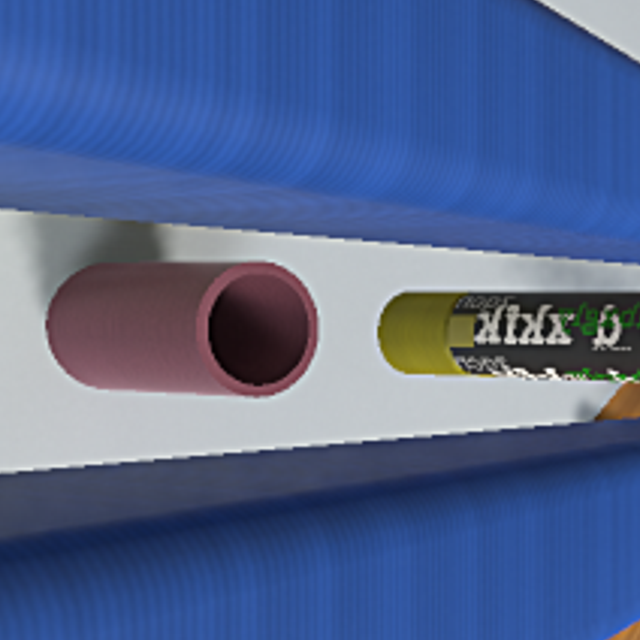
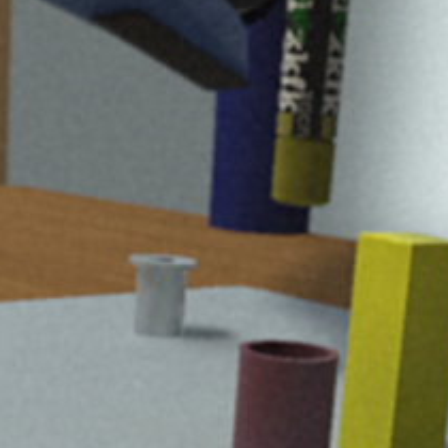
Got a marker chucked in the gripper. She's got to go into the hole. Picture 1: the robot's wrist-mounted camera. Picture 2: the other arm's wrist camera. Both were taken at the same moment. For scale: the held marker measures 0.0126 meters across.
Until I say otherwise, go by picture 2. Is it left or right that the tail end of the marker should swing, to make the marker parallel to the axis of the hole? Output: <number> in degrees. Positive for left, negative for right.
0
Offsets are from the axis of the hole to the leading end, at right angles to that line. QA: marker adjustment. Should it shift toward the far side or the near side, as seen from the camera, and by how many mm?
Near side, 1 mm
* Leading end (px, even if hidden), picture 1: (405, 332)
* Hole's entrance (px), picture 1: (260, 329)
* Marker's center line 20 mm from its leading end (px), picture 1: (511, 334)
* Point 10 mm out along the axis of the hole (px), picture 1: (306, 330)
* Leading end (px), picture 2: (300, 203)
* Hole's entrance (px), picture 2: (289, 350)
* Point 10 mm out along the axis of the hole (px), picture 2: (293, 305)
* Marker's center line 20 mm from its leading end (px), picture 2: (309, 108)
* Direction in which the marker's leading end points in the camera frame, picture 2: [-0.08, 0.97, 0.25]
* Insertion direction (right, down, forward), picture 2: [-0.07, 0.97, 0.25]
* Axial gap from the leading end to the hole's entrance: 32 mm
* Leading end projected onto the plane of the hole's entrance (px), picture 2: (288, 348)
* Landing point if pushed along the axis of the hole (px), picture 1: (253, 329)
